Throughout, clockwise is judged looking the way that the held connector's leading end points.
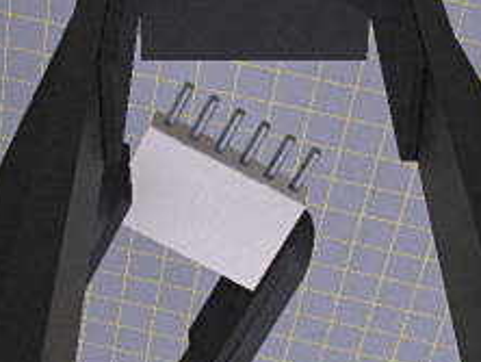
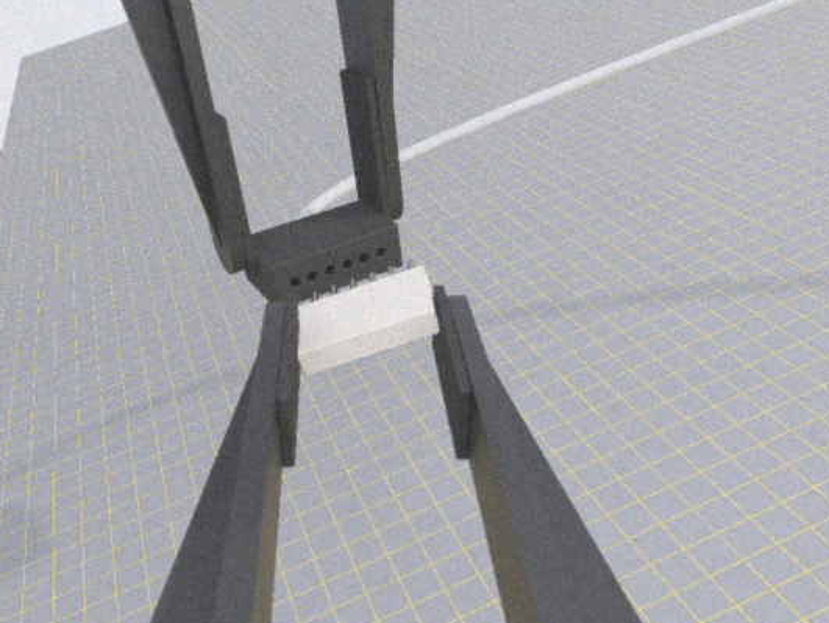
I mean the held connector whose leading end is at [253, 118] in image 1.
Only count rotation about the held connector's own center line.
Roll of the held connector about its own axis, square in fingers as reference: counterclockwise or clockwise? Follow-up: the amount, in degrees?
18 deg counterclockwise
